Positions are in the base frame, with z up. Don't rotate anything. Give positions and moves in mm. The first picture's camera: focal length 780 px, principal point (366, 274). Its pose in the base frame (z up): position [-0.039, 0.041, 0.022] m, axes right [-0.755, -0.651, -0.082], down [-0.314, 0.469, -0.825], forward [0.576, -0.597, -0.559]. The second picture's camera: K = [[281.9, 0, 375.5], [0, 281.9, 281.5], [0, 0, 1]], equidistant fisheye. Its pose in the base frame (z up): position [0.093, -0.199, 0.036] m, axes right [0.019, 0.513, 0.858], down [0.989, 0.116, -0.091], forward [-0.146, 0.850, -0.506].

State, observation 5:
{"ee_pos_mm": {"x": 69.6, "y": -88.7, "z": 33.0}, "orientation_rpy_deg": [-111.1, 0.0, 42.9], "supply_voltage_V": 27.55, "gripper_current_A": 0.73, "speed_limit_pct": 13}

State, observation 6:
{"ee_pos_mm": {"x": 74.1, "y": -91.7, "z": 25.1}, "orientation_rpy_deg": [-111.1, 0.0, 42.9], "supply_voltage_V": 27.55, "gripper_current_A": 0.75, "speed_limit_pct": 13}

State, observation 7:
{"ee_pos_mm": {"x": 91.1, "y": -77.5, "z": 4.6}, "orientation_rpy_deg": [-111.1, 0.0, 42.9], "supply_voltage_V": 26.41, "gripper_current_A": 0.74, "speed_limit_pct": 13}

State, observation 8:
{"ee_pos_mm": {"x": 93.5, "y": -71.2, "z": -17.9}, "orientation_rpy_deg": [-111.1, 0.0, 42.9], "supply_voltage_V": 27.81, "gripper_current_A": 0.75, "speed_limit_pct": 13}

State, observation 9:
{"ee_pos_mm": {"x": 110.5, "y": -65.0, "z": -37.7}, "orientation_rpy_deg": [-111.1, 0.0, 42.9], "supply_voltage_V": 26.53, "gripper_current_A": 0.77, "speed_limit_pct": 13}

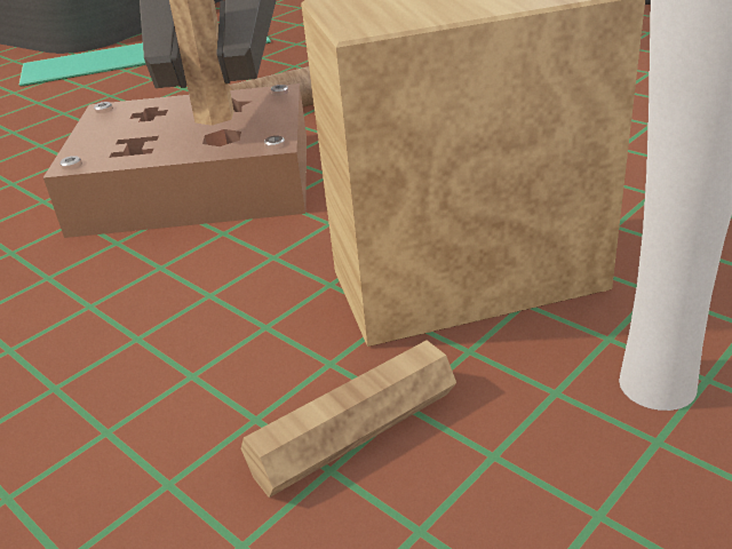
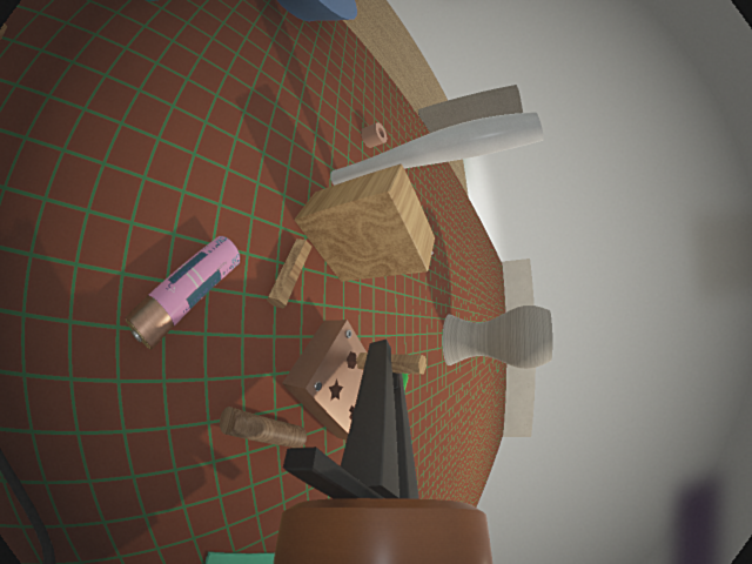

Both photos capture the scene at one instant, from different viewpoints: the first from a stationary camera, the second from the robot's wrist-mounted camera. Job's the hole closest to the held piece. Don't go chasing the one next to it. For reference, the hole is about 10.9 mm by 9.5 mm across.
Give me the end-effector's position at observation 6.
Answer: {"x": 74.1, "y": -91.7, "z": 25.1}

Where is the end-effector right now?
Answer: {"x": 110.5, "y": -65.0, "z": -37.7}
